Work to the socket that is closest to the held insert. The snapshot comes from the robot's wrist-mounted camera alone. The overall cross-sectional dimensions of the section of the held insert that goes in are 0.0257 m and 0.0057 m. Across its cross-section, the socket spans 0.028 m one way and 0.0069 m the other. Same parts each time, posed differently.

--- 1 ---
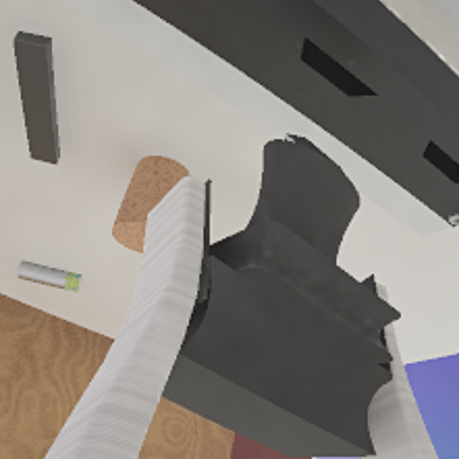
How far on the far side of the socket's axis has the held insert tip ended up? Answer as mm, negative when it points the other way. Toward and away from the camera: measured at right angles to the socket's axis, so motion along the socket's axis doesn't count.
6
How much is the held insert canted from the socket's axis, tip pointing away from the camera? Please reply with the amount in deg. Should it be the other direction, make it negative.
4

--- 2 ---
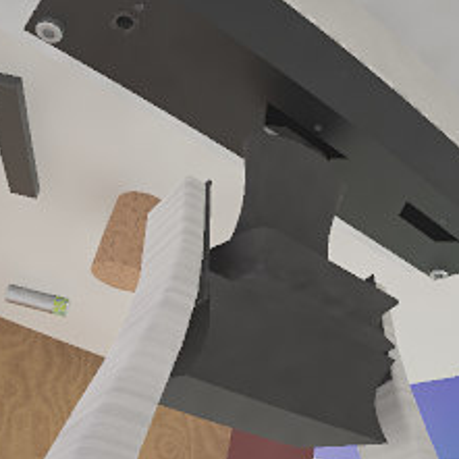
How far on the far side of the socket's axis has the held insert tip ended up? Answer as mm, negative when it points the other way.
0
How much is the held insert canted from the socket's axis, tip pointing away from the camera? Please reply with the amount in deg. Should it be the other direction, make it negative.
0

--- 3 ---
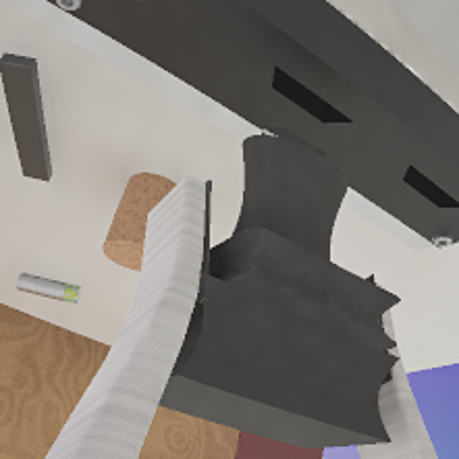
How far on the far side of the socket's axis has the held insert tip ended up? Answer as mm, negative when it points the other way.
0
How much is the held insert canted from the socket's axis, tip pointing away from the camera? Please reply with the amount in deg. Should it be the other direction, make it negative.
0

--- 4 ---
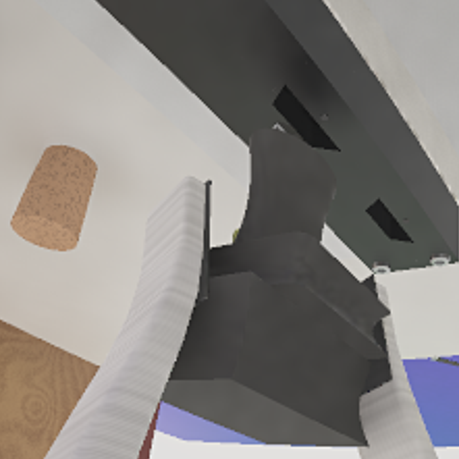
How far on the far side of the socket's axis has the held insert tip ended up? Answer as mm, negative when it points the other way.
0
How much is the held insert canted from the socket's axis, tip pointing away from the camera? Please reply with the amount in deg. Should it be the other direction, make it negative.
0

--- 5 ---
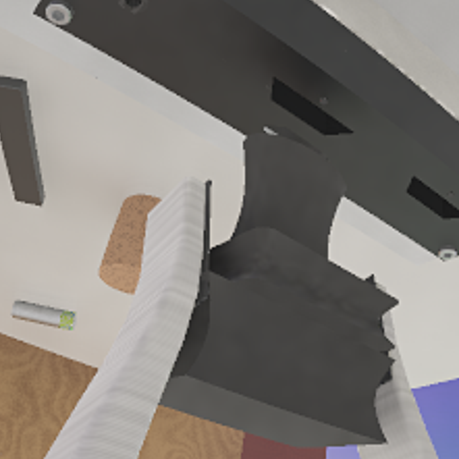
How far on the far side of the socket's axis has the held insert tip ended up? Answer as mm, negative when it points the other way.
2
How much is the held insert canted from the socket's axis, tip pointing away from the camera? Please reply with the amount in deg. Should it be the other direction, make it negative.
-2

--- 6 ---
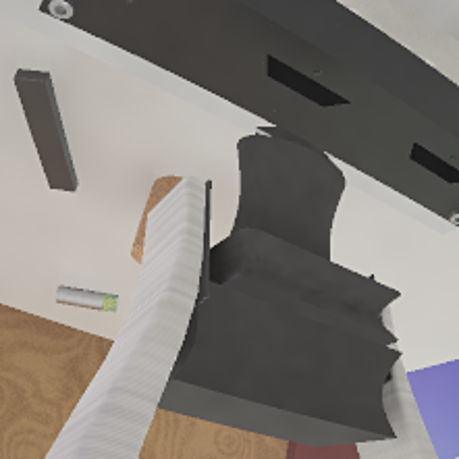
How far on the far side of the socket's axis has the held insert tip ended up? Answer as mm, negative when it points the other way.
0
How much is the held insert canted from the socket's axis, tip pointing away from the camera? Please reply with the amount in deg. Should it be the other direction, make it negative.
0

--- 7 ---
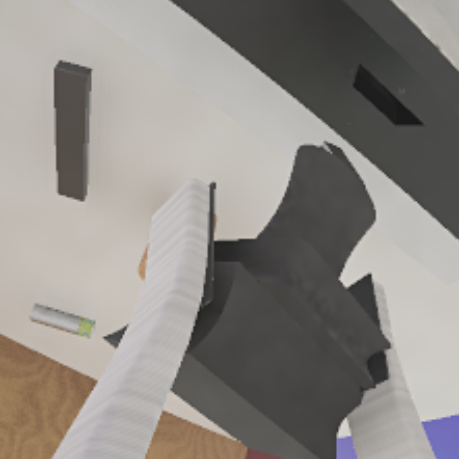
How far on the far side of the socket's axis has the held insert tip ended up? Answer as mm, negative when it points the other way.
2
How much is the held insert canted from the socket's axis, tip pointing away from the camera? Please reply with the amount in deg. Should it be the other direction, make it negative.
-3

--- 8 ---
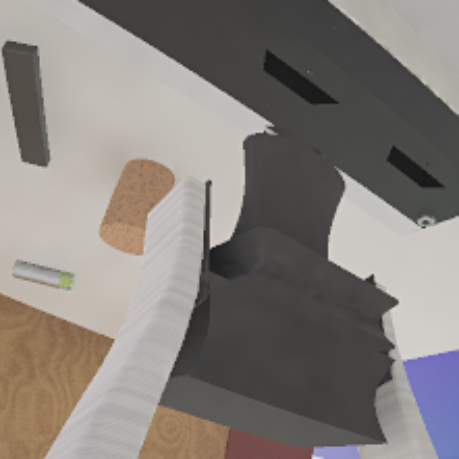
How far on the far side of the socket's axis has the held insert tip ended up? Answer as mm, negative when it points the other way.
-6
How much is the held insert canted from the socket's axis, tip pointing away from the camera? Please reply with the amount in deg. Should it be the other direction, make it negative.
0
